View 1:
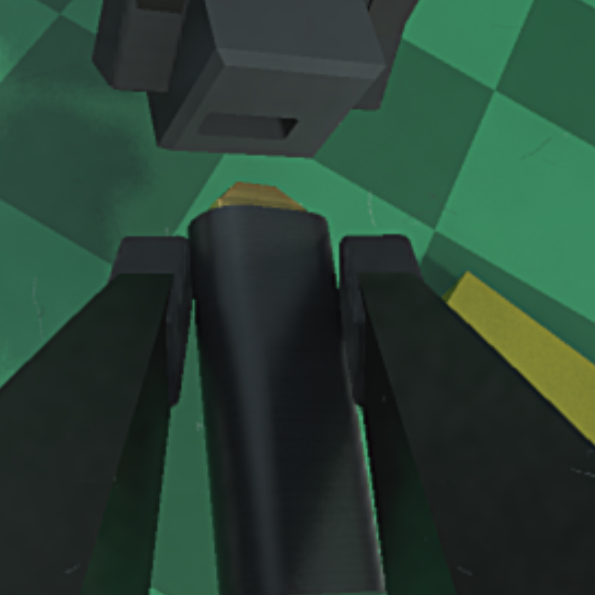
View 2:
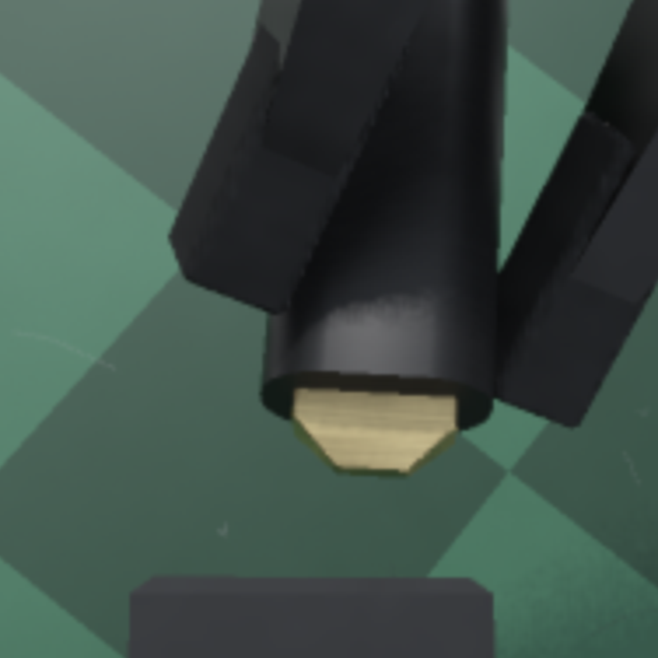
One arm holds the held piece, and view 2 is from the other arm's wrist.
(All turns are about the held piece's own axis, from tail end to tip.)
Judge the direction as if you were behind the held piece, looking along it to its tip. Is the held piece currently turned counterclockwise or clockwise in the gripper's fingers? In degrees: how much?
clockwise, 27°
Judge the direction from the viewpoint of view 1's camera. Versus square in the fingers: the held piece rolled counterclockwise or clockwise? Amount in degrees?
clockwise, 27°
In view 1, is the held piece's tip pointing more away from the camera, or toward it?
away
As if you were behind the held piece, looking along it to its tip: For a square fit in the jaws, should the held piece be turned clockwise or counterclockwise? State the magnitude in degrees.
counterclockwise, 27°
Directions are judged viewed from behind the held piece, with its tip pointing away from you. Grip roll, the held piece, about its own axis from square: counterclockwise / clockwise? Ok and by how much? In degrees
clockwise, 27°
